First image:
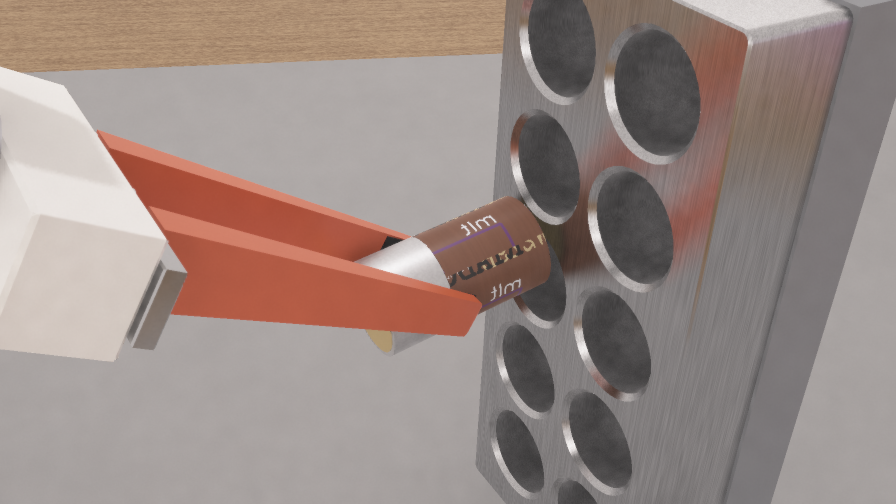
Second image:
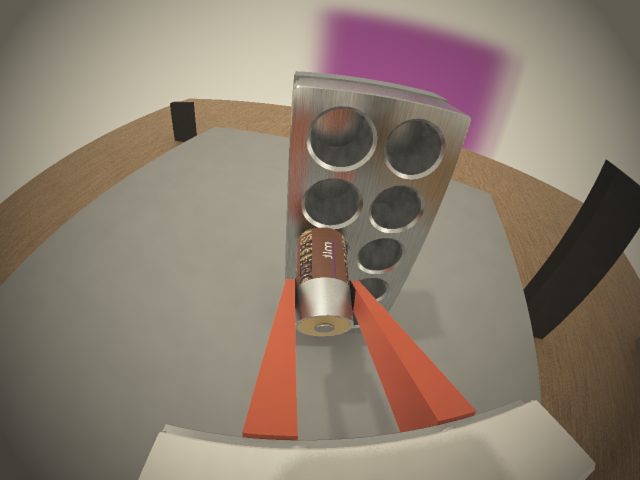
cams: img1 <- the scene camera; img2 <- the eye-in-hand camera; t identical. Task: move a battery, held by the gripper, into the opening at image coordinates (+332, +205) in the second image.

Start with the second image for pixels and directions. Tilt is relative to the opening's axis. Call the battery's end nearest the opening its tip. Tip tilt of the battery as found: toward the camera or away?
As found, the tip is tilted 8° toward the camera.

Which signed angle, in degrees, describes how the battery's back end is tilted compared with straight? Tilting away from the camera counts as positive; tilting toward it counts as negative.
+8°

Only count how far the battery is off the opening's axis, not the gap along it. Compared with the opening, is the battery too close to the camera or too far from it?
Too far

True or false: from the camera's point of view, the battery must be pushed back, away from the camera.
False

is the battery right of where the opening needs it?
no

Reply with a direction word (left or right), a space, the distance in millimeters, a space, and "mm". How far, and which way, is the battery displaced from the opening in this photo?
left 10 mm

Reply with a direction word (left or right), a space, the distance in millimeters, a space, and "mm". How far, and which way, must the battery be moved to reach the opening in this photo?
right 10 mm
